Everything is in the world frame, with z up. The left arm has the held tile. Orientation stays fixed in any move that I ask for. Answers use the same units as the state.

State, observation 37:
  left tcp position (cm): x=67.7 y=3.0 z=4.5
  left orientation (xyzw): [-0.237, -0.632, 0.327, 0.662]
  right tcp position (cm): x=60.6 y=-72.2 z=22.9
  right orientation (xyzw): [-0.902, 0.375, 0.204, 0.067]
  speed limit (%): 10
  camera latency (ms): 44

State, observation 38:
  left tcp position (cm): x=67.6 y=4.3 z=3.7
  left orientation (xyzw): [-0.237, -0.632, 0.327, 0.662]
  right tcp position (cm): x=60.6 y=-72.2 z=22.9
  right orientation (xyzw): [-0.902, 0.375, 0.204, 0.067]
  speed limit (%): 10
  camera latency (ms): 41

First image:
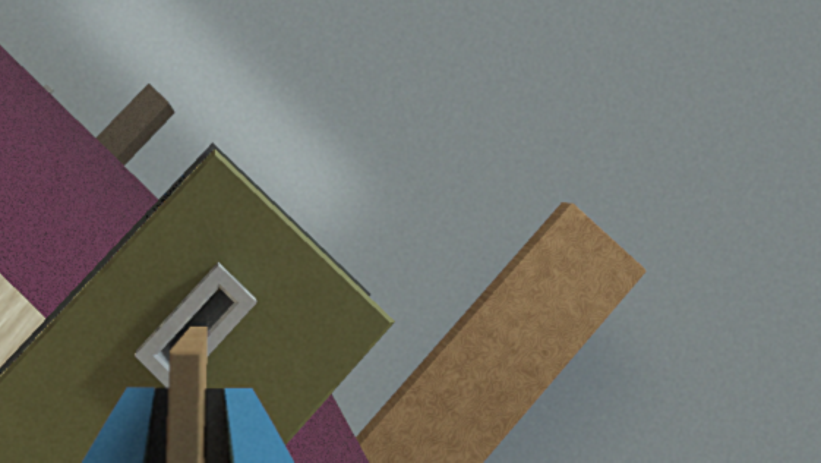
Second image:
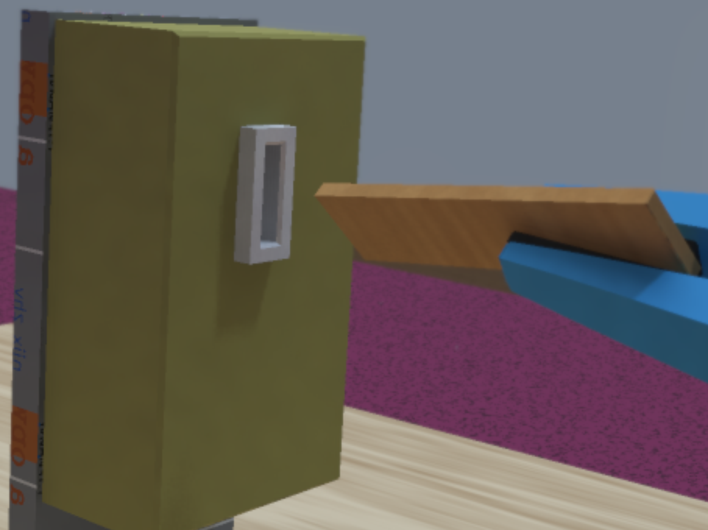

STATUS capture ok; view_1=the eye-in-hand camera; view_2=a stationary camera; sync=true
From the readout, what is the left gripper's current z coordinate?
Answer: 3.7 cm

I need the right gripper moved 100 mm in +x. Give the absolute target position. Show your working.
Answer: Now at x=60.6 y=-72.2 z=22.9
Move by x=10.0 y=0.0 z=0.0
x: 60.6 + 10.0 = 70.6
y: -72.2 + 0.0 = -72.2
z: 22.9 + 0.0 = 22.9
Answer: x=70.6 y=-72.2 z=22.9
